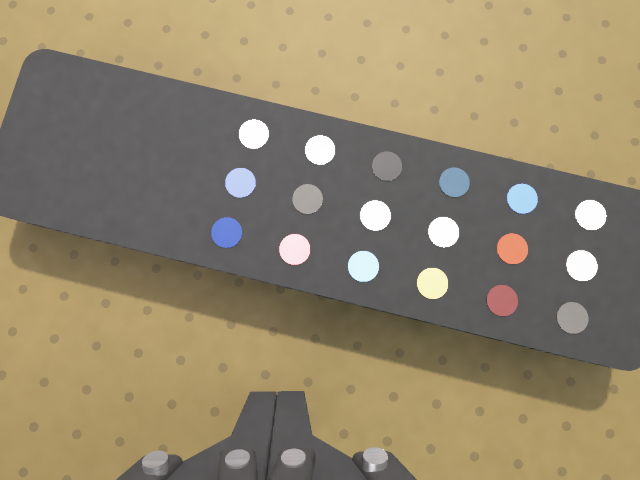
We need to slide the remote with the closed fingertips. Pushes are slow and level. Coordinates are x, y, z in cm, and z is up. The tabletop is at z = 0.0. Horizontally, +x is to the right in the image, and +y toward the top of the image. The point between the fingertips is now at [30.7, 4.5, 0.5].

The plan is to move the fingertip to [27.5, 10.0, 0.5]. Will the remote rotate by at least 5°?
Yes

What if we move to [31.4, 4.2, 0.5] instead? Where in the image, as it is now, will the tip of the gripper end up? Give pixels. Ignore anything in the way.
[307, 429]

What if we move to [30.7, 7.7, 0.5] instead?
[279, 282]
